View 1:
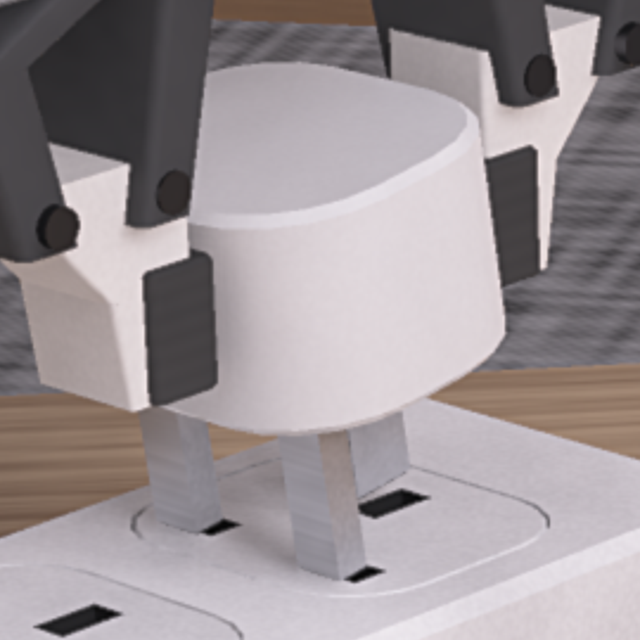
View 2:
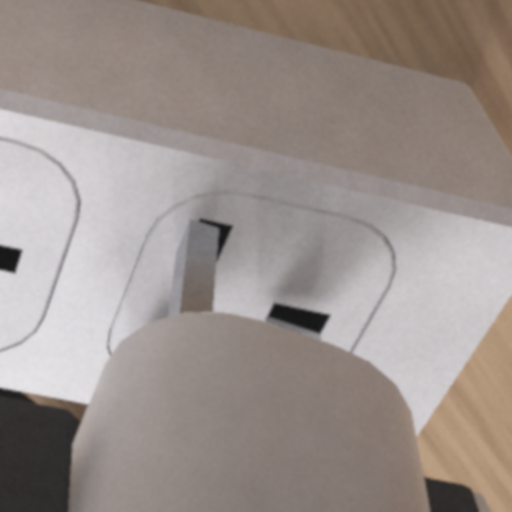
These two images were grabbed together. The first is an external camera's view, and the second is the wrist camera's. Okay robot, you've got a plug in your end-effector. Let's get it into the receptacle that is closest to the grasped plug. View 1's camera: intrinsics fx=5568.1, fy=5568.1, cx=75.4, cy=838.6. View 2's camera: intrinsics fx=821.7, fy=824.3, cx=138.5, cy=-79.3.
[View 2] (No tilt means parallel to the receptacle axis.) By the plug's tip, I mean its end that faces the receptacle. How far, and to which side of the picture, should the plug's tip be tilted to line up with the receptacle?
7° to the left

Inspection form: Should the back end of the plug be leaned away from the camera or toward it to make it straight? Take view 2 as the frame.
The back end should be leaned 3° away from the camera.

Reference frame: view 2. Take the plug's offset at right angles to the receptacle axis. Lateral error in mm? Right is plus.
-1.5 mm

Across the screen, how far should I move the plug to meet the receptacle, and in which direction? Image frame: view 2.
1.5 mm to the right

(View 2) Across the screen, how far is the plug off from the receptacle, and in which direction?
1.5 mm to the left

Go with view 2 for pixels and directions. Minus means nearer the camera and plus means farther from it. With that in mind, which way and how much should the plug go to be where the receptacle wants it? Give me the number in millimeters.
+1.1 mm

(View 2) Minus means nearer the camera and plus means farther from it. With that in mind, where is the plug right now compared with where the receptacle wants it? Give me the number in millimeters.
-1.1 mm

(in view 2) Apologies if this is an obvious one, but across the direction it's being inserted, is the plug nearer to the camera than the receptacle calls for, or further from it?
nearer
